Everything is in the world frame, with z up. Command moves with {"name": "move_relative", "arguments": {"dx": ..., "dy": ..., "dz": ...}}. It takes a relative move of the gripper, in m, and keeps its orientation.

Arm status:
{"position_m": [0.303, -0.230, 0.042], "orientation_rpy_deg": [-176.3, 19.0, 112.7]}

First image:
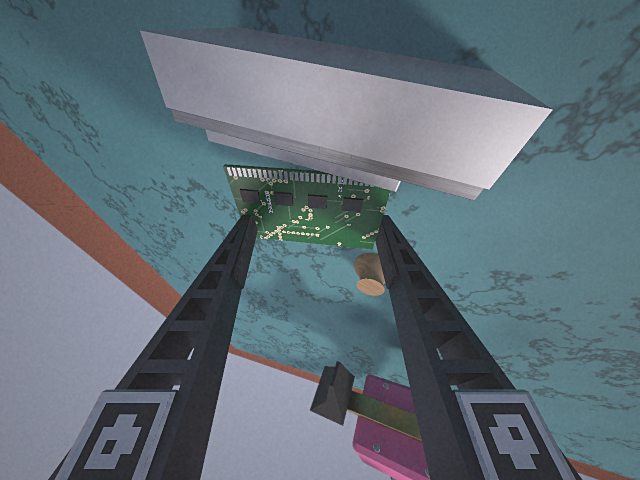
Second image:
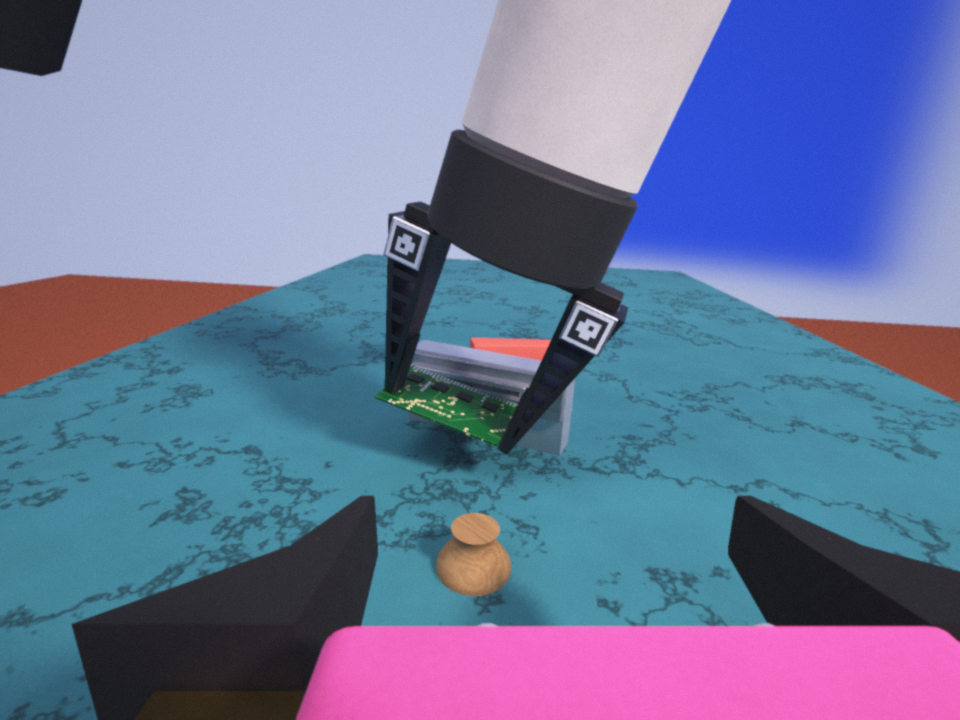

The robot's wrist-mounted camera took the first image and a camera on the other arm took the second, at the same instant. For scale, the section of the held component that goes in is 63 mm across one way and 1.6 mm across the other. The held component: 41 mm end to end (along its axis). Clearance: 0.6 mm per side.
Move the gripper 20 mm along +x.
{"name": "move_relative", "arguments": {"dx": 0.020, "dy": 0.000, "dz": 0.000}}
